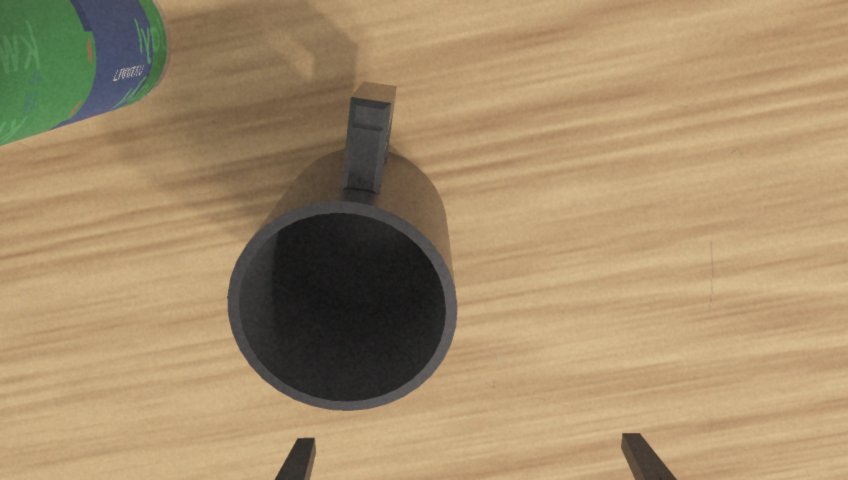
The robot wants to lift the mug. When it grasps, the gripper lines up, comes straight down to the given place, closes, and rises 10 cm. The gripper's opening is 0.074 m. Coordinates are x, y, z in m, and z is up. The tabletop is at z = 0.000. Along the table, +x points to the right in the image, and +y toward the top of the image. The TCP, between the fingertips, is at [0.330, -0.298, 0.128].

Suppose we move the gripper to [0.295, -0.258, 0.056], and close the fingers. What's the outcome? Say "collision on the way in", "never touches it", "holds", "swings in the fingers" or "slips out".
holds

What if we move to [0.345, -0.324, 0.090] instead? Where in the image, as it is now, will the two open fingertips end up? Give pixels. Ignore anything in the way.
[386, 437] and [625, 434]
